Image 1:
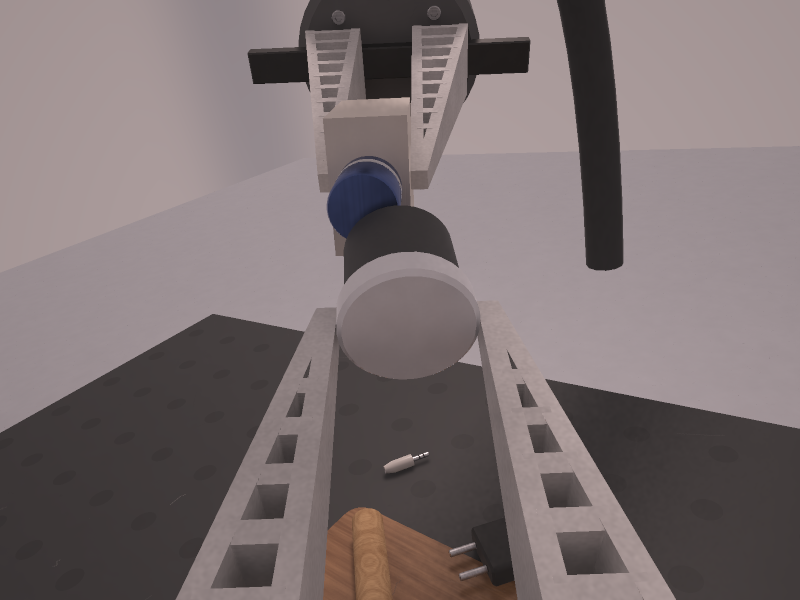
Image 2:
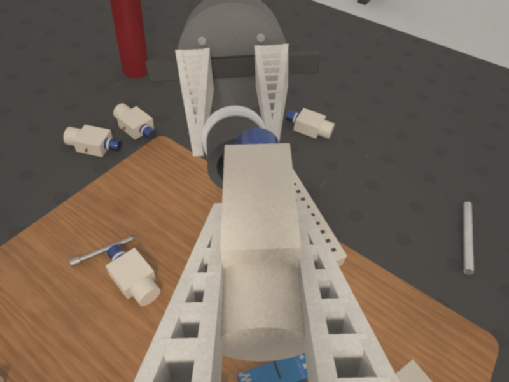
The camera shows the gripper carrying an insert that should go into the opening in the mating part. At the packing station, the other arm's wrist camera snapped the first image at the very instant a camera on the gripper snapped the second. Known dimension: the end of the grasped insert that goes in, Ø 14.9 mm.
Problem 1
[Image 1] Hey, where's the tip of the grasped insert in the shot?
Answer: [362, 209]

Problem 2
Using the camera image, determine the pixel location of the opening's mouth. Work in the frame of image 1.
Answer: [398, 253]

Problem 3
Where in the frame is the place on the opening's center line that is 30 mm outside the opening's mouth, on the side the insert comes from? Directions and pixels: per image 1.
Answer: [388, 186]

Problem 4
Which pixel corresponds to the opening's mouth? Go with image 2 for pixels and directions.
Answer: [239, 166]

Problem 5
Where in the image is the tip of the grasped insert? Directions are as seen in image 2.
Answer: [257, 143]

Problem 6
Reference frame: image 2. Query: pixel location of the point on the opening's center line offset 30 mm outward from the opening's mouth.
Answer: [247, 221]

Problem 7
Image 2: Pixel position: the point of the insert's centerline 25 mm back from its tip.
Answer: [258, 201]

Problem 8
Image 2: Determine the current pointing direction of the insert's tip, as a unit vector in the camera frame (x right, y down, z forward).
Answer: [-0.02, -0.77, 0.64]

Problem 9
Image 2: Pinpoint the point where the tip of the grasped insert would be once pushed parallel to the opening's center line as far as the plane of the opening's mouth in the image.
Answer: [256, 140]

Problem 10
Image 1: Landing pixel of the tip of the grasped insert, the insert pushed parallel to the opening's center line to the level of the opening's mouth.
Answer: [363, 214]

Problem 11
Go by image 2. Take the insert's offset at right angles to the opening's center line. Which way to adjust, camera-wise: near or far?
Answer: Far.

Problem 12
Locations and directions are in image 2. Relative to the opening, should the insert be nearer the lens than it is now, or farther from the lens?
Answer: Farther

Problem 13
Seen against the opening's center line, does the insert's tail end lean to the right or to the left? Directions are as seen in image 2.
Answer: Left

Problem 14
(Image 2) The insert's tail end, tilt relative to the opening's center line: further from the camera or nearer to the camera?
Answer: Further

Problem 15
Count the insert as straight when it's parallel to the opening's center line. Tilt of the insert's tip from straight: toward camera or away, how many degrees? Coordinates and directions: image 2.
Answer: Toward, 13.2°
